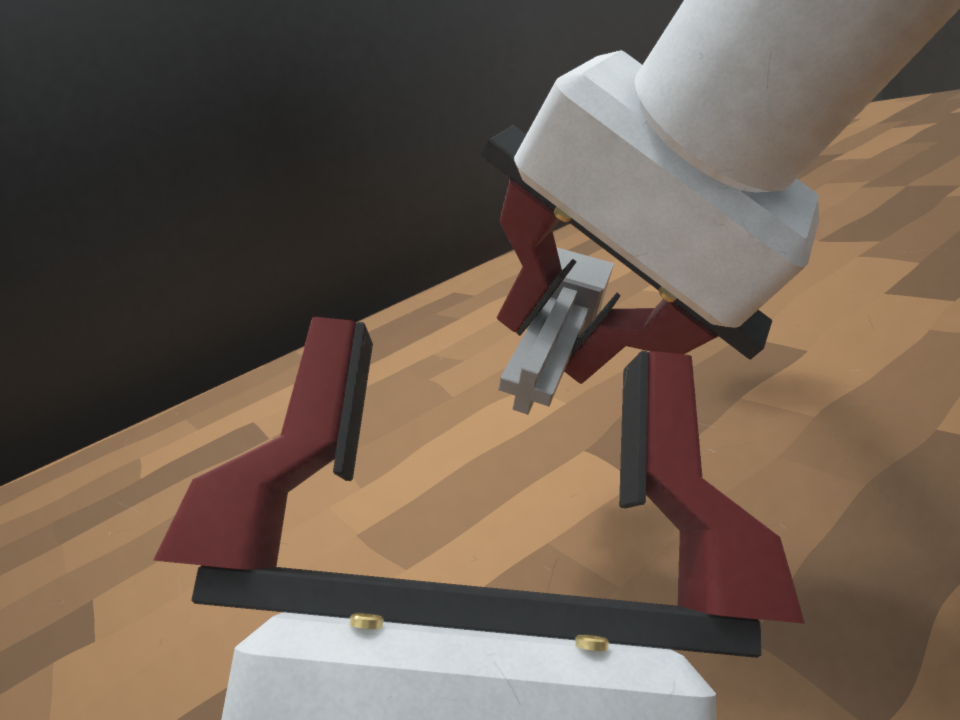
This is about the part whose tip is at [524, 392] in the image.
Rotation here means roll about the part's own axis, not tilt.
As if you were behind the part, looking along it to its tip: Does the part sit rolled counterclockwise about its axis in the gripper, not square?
no
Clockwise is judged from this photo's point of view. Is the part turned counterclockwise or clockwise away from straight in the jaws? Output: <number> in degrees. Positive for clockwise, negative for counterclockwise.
-21
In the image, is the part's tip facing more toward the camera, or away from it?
toward
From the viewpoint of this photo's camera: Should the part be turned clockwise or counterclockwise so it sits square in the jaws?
clockwise
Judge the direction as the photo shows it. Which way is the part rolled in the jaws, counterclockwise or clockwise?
counterclockwise
